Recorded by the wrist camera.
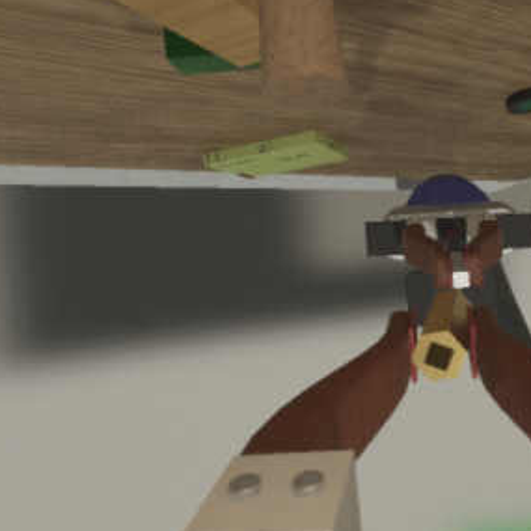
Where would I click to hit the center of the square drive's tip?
(461, 279)
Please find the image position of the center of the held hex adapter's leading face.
(451, 308)
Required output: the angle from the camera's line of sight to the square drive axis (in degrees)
14
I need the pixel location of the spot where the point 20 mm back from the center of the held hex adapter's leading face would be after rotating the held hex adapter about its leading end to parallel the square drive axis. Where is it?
(453, 327)
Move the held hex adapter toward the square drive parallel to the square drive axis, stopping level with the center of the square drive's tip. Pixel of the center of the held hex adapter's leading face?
(448, 285)
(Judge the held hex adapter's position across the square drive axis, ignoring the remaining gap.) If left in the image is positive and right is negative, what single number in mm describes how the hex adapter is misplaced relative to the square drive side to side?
+5.1 mm
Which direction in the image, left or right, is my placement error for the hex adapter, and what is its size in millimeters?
Left, 5.1 mm
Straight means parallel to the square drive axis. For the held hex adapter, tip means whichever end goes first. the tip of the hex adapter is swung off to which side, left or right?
right
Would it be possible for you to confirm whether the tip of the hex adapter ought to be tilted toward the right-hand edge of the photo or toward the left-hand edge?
It ought to be tilted toward the left-hand edge.
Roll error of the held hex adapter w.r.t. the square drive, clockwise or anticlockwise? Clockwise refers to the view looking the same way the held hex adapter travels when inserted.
Clockwise
